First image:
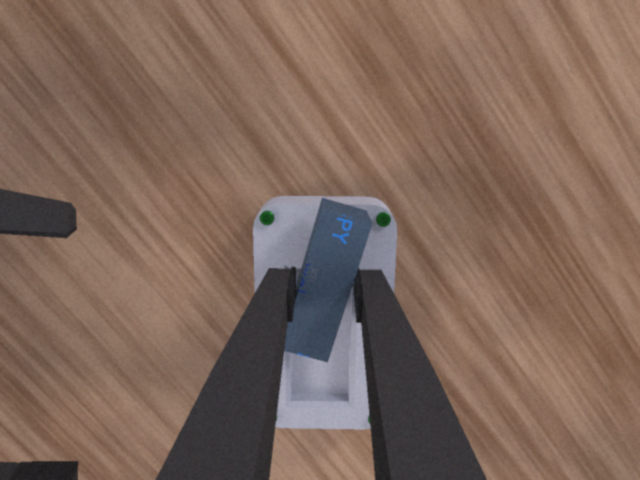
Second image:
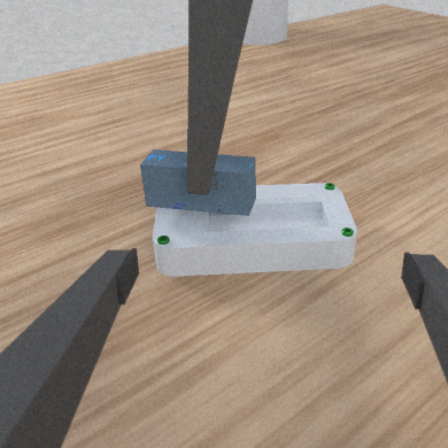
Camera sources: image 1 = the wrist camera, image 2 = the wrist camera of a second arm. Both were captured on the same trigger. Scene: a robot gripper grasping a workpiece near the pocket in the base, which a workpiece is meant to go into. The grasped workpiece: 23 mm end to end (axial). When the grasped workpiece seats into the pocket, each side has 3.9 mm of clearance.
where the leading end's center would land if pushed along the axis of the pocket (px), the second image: [202, 214]
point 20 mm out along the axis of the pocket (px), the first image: [320, 364]
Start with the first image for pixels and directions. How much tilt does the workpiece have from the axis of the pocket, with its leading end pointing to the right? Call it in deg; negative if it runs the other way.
-1
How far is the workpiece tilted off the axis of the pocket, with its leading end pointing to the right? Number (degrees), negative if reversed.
-1
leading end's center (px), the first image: [324, 268]
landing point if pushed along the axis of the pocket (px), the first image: [324, 262]
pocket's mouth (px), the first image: [320, 339]
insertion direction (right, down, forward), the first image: [0.01, -0.26, 0.97]
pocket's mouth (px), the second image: [267, 213]
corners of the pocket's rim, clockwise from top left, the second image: [208, 202], [321, 198], [330, 224], [208, 229]
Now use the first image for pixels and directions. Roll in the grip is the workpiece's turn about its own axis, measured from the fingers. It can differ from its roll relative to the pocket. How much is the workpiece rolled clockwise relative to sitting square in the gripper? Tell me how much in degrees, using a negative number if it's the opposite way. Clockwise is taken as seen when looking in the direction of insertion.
16
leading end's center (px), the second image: [201, 202]
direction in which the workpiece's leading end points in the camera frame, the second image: [0.01, 0.84, 0.54]
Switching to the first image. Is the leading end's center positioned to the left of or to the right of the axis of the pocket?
right
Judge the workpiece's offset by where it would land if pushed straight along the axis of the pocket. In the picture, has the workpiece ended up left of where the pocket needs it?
No
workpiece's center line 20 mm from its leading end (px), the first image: [325, 286]
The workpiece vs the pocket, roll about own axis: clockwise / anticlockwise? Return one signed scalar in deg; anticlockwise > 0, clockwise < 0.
-16
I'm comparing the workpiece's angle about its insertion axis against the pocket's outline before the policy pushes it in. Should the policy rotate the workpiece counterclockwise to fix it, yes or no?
Yes.
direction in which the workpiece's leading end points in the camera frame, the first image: [0.00, -0.24, 0.97]
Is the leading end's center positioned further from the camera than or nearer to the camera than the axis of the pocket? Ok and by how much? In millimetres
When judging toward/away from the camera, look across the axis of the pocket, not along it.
nearer, 32.5 mm
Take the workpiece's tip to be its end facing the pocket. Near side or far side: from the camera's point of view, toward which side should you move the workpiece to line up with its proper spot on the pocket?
Far side
